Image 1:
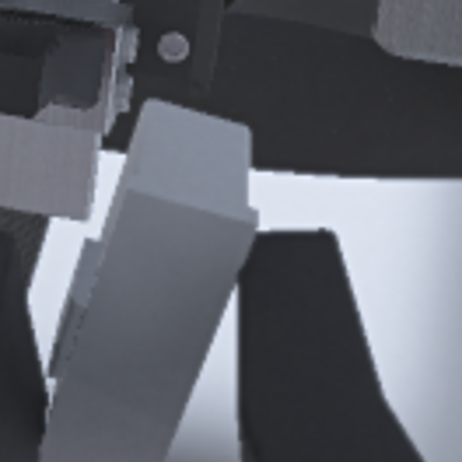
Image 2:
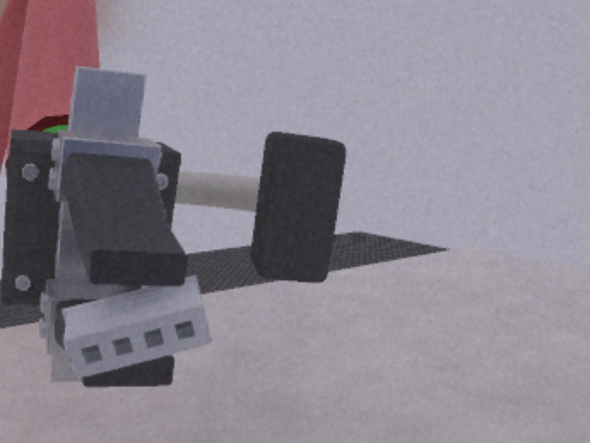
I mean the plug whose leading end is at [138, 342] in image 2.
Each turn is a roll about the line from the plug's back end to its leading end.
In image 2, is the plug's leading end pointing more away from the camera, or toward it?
Toward
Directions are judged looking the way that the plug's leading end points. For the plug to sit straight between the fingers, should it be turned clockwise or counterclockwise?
Counterclockwise
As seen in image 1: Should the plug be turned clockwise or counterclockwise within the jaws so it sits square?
Counterclockwise
